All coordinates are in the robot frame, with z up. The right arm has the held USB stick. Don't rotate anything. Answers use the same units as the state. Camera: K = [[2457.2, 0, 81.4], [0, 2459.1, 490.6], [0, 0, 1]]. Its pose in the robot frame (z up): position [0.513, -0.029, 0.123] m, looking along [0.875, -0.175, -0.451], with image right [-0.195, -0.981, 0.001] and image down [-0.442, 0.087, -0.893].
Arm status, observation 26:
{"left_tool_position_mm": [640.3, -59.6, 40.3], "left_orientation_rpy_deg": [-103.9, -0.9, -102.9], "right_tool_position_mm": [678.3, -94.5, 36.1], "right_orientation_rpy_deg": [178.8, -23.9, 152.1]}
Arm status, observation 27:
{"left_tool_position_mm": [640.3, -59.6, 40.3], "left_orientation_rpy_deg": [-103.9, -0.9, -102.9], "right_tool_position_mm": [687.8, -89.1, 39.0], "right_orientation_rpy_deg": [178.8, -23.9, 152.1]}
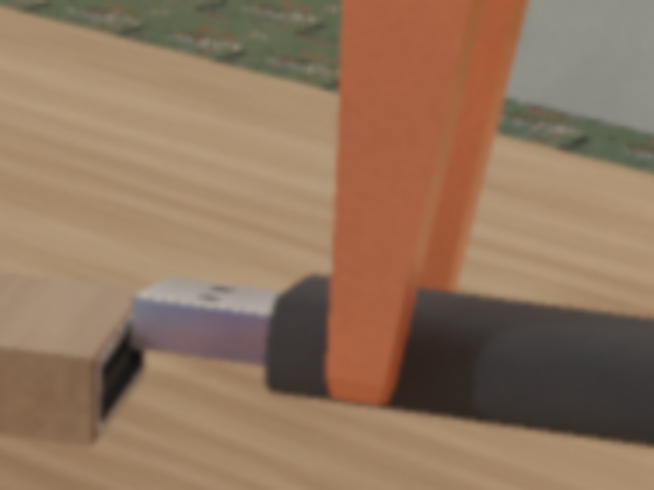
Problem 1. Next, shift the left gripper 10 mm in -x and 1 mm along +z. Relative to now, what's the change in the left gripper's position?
[-10.0, 0.0, 1.0]

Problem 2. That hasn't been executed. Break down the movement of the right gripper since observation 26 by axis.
[9.5, 5.4, 2.9]

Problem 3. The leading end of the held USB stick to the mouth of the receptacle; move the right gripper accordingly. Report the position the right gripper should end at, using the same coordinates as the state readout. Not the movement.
[682.0, -85.7, 36.8]
